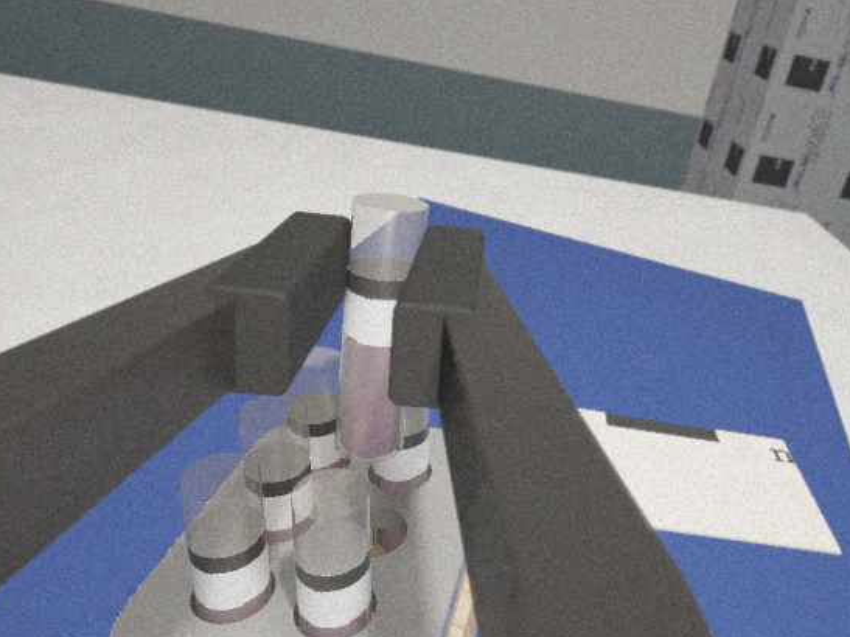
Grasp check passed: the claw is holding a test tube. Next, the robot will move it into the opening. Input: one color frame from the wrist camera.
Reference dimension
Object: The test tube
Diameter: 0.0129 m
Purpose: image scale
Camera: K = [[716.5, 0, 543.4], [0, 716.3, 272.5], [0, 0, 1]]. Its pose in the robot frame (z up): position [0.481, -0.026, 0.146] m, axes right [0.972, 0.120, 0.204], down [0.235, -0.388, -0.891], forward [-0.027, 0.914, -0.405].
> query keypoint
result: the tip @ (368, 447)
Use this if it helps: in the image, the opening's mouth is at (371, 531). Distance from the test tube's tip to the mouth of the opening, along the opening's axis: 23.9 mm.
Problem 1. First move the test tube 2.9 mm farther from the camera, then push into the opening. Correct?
No. Swing the test tube's rear end 5.2 degrees left and 4.9 degrees closer to the camera, pivoting on its tip. Then make that move, and push it straight in.
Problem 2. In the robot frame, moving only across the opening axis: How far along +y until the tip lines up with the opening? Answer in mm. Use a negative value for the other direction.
2.8
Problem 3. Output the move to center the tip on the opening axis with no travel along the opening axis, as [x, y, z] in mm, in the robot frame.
[-0.7, 2.8, -0.1]
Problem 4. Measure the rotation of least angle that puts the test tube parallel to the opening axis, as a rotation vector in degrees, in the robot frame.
[6, -3, 1]
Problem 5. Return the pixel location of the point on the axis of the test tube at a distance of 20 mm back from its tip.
(377, 353)
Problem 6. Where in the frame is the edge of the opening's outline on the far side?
(371, 506)
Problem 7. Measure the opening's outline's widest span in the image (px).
73
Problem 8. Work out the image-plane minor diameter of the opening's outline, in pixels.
50
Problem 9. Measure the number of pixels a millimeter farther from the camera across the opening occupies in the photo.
3.5
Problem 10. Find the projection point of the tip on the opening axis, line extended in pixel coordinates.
(370, 438)
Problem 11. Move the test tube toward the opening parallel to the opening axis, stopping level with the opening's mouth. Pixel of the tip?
(370, 541)
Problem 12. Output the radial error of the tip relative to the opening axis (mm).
2.9
